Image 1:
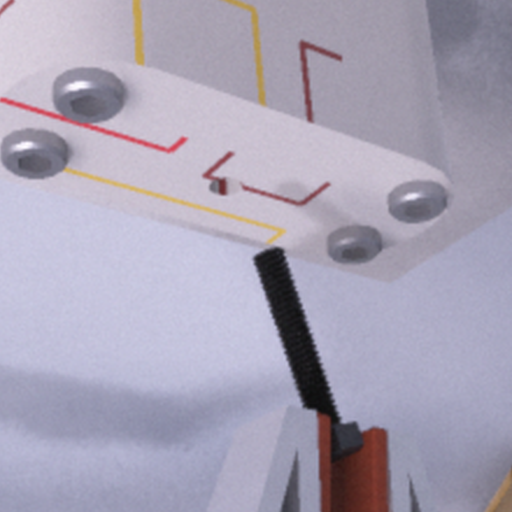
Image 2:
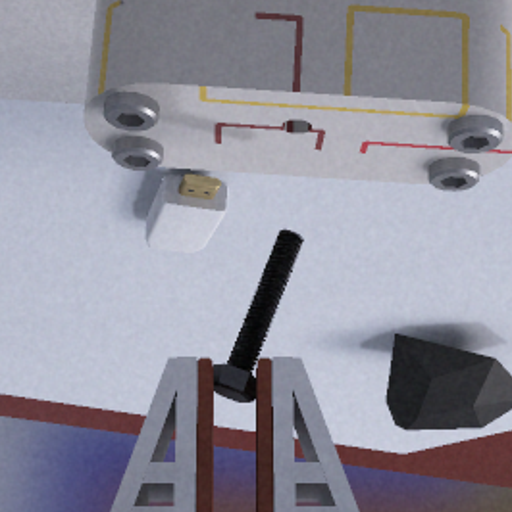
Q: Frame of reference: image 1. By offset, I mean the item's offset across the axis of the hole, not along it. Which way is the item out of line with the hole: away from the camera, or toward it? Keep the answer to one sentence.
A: It is out of line toward the camera.
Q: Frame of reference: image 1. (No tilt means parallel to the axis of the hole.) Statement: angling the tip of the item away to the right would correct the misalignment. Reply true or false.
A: true
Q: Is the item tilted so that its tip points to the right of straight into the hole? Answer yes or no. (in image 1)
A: no
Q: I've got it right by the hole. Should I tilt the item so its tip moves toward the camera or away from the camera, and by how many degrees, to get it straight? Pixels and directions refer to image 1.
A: Tip away from the camera, 10.9°
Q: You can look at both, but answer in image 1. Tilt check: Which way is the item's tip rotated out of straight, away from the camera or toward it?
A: The tip is rotated 10.9° toward the camera.
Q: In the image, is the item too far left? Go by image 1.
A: No
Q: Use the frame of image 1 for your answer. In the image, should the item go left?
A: Yes
